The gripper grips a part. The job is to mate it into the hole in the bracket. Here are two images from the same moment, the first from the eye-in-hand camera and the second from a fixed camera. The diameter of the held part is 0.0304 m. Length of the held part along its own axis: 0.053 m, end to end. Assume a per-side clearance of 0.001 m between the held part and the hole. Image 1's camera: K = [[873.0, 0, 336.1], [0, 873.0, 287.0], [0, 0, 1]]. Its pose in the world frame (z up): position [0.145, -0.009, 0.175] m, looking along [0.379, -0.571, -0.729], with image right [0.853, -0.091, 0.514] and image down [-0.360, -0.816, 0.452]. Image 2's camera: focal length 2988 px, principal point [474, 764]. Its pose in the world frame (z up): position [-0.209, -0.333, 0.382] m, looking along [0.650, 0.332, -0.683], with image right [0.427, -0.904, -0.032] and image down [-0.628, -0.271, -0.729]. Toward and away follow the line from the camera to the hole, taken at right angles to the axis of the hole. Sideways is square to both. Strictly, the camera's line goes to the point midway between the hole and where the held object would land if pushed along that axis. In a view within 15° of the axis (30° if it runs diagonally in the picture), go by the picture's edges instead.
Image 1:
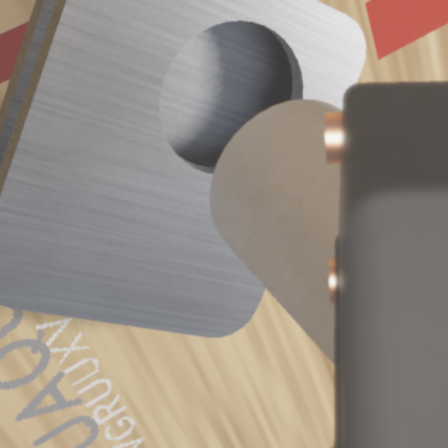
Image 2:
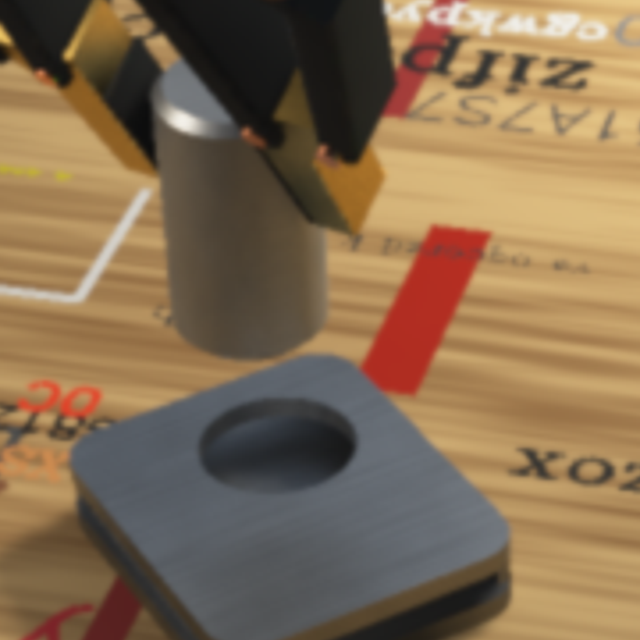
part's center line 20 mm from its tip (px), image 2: [245, 233]
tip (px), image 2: [250, 318]
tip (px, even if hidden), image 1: [286, 179]
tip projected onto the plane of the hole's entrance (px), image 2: [265, 466]
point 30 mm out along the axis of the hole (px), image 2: [265, 322]
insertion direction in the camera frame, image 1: [-0.51, -0.45, 0.73]
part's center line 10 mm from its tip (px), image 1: [314, 204]
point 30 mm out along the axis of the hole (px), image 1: [305, 150]
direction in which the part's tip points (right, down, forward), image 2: [0.00, 0.70, 0.71]
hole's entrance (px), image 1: [234, 100]

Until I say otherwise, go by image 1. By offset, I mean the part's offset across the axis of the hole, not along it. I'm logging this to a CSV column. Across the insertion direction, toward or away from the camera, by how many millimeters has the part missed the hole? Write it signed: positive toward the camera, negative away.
3.9

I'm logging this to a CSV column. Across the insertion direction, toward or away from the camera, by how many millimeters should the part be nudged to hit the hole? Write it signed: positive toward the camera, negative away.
-3.9

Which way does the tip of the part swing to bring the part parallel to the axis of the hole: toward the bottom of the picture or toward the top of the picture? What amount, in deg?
3° down

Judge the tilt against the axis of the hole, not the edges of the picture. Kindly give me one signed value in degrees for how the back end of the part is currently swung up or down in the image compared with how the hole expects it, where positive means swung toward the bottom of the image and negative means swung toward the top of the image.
+3°
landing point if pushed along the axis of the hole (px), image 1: [203, 116]
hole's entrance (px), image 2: [277, 444]
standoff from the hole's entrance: 0.0356 m

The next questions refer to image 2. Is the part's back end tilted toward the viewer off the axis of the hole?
yes
